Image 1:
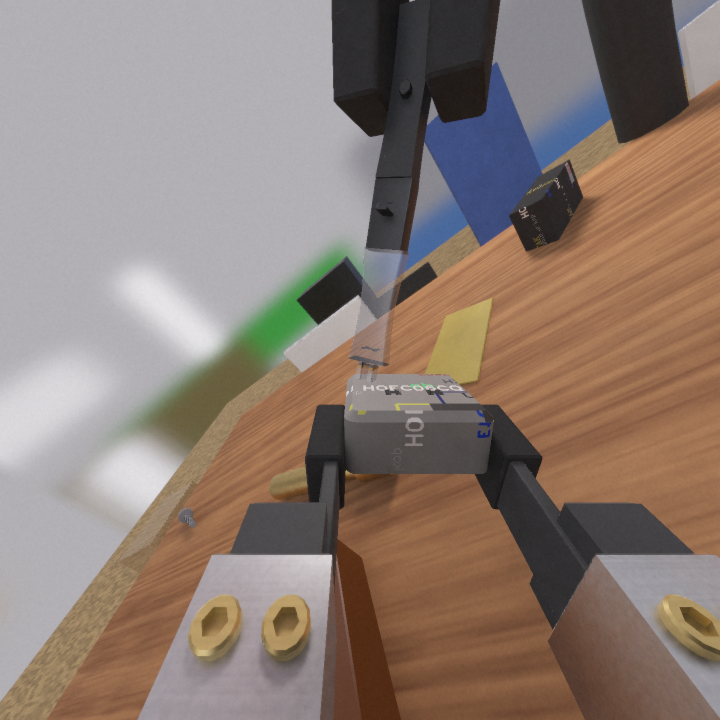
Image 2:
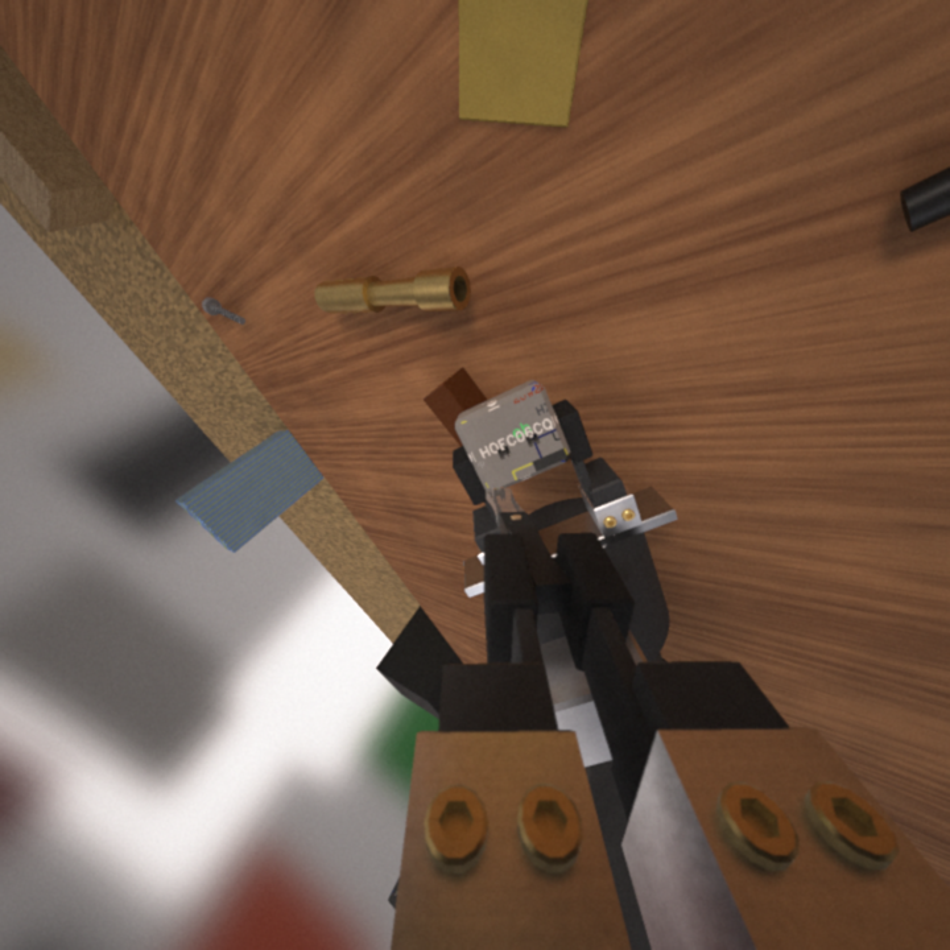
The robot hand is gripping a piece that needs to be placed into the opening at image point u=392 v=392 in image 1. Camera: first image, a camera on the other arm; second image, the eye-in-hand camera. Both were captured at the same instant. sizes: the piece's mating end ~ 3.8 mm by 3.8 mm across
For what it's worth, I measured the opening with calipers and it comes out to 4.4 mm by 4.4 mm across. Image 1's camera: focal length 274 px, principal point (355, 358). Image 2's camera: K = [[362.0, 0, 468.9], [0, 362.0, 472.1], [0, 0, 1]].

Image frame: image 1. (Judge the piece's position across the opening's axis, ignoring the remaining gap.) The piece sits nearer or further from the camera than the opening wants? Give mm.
Nearer, 11.0 mm.
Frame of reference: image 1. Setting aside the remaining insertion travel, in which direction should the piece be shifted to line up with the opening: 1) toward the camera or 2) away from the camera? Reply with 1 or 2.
2
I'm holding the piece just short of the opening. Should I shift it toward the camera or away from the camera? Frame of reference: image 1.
I should shift it away from the camera.
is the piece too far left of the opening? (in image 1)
yes
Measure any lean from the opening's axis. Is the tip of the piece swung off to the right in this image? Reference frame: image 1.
No.
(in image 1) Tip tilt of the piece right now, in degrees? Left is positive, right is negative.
+8°
